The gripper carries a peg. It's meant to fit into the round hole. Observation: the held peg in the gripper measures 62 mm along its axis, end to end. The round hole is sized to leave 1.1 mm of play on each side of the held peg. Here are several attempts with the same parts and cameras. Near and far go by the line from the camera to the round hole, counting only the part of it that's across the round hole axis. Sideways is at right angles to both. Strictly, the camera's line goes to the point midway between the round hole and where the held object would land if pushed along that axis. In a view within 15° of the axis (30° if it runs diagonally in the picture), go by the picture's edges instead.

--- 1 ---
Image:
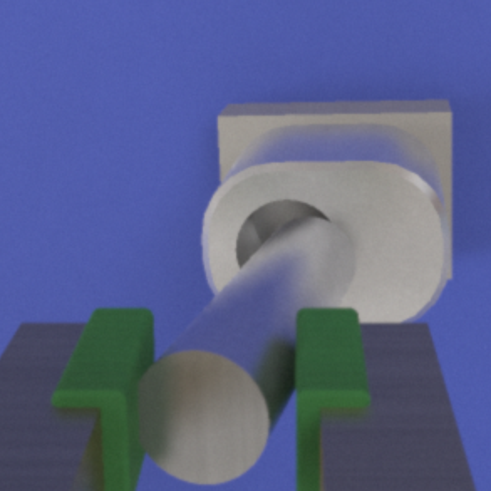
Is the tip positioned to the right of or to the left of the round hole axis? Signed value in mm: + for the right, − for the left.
+4
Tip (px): (310, 262)

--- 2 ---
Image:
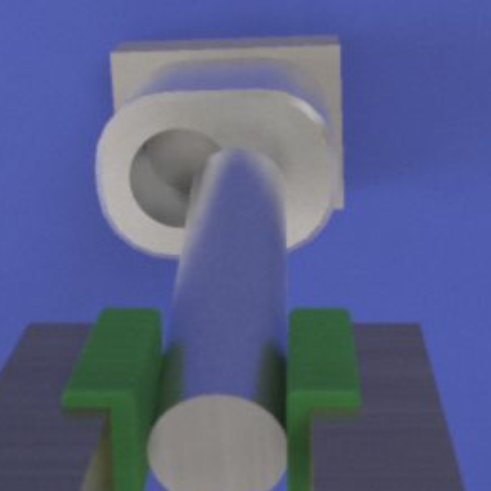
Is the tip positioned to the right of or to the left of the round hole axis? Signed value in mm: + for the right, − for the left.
+9
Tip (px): (239, 191)

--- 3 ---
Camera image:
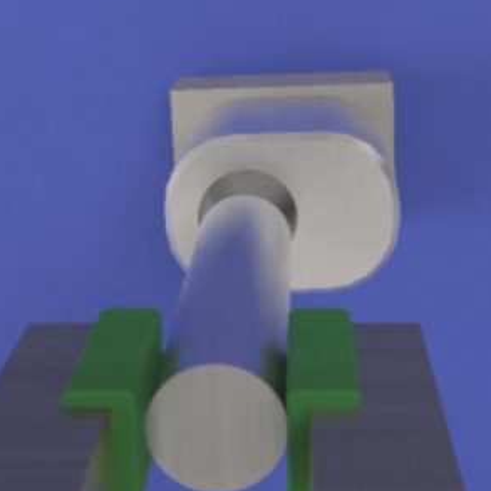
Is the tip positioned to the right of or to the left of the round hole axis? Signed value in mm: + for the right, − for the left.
0
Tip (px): (244, 239)

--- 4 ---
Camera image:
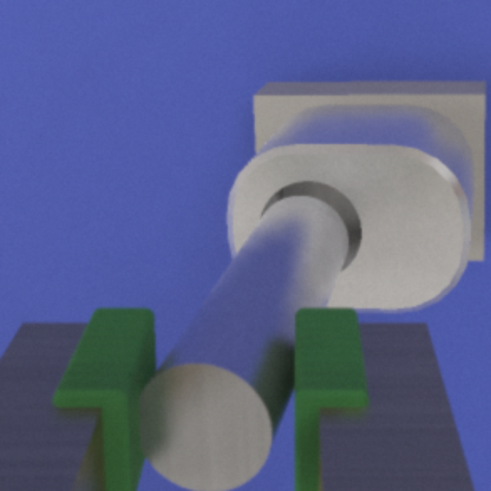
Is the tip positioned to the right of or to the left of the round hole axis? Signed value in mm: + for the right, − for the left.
0
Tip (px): (302, 240)

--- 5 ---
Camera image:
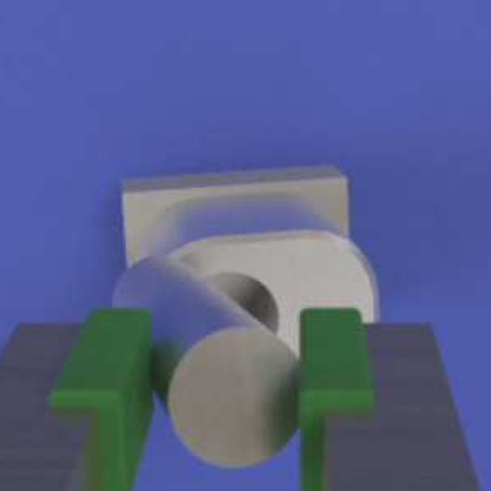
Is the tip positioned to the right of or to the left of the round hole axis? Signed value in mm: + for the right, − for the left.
-10
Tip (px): (159, 301)

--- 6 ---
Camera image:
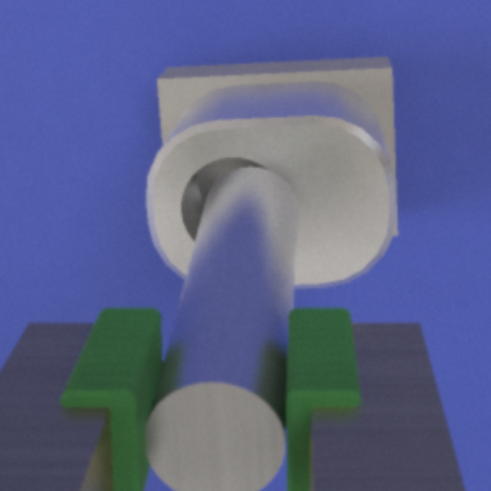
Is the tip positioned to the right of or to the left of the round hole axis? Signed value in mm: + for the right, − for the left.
+3
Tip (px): (251, 210)

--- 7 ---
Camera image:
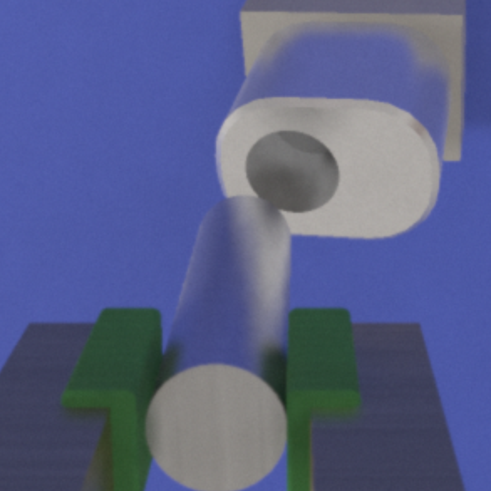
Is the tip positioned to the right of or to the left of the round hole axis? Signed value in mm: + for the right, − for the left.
-3
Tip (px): (244, 239)

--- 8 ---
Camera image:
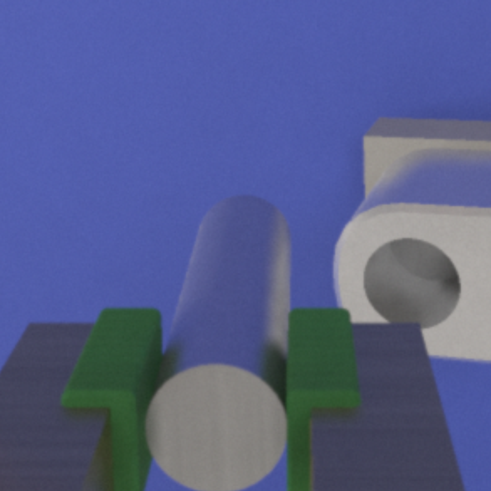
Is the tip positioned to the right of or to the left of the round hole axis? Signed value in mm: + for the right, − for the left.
-24
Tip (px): (244, 239)
